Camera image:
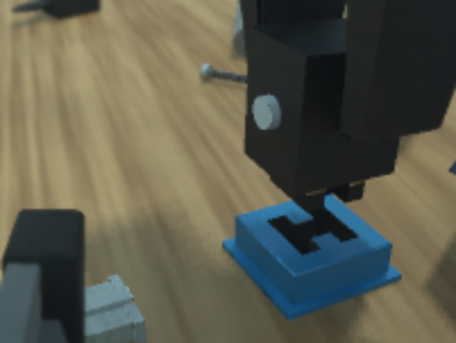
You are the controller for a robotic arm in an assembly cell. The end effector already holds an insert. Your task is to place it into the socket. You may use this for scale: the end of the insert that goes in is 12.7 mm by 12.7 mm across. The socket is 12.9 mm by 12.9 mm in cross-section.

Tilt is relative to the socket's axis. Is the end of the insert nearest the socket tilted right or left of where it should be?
left

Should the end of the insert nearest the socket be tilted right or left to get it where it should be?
right

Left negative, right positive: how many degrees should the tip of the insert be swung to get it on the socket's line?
3°
